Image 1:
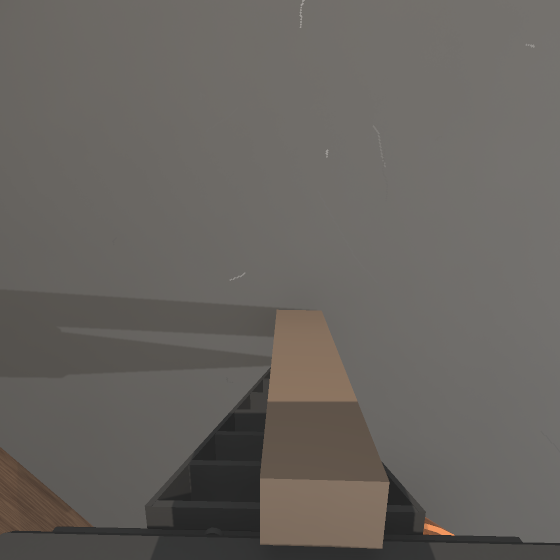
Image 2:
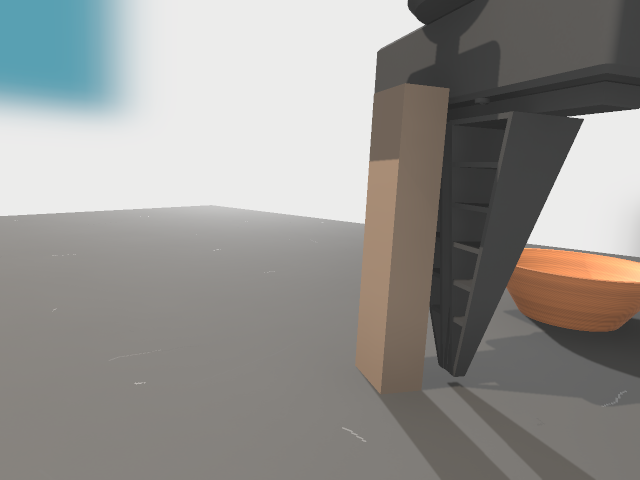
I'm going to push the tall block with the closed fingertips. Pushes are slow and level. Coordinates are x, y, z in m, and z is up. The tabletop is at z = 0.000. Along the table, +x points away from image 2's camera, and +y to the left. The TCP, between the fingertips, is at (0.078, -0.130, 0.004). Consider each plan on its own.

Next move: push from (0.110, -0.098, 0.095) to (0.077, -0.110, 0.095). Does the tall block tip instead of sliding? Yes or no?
Yes

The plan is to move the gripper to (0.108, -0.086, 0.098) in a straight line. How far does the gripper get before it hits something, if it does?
About 0.009 m
